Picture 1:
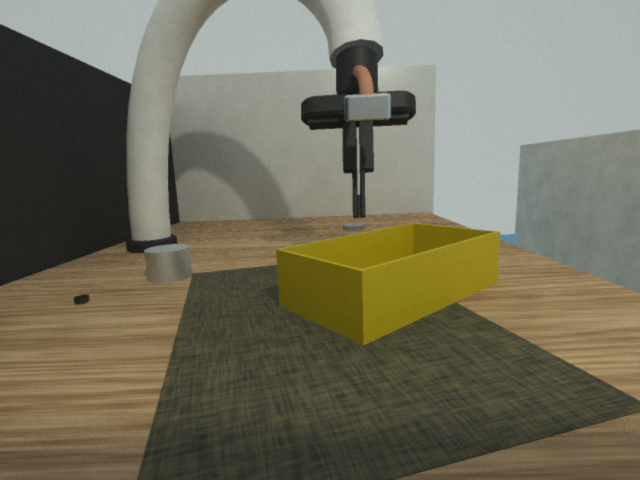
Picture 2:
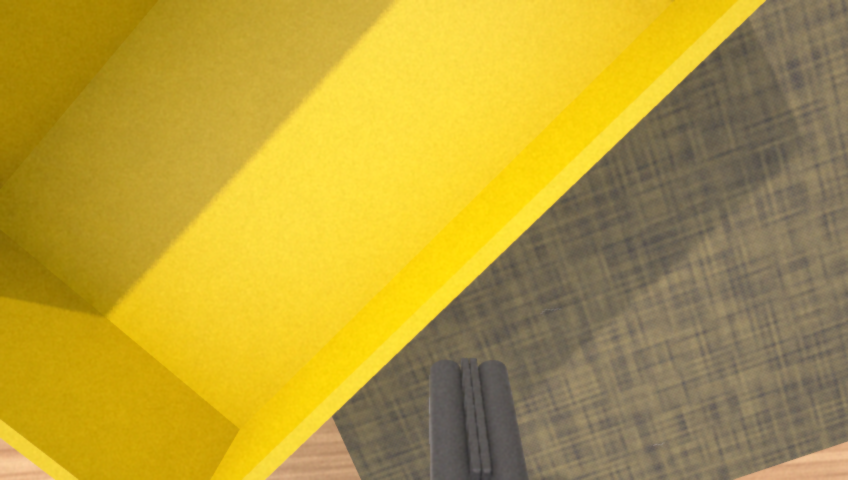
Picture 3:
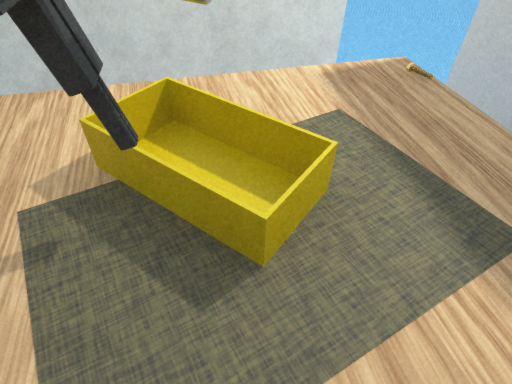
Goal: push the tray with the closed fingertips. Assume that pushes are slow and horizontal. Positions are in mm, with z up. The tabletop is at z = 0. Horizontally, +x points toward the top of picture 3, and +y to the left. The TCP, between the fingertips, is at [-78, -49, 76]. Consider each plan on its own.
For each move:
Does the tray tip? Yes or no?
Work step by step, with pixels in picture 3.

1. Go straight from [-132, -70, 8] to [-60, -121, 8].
Center of mass: [207, 162]
Path: [157, 248] to [224, 190]
The push is 8 mm up, and the edge of the base is 62 mm past the center of mass.
Tipping takes table friction over about 7.8, and most tables have less.
Answer: No

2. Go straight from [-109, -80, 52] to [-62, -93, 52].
Center of mass: [207, 162]
Path: [166, 191] to [190, 155]
The push is 52 mm up, and the edge of the base is 68 mm past the center of mass.
Tipping takes table friction over about 1.3, and most tables have less.
Answer: No

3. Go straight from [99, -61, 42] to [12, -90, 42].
Center of mass: [207, 162]
Path: [183, 82] to [198, 120]
The push is 42 mm up, and the edge of the base is 68 mm past the center of mass.
Tipping takes table friction over about 1.6, and most tables have less.
Answer: No

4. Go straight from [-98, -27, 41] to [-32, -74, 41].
Center of mass: [207, 162]
Path: [107, 191] to [176, 145]
The push is 41 mm up, and the edge of the base is 61 mm past the center of mass.
Tipping takes table friction over about 1.5, and most tables have less.
Answer: No

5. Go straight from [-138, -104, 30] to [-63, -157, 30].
Center of mass: [207, 162]
Path: [194, 238] to [262, 175]
The push is 30 mm up, and the edge of the base is 68 mm past the center of mass.
Tipping takes table friction over about 2.3, and most tables have less.
Answer: No

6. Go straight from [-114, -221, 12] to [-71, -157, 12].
Center of mass: [207, 162]
Path: [335, 231] to [261, 195]
The push is 12 mm up, and the edge of the base is 110 mm past the center of mass.
Tipping takes table friction over about 9.2, and most tables have less.
Answer: No
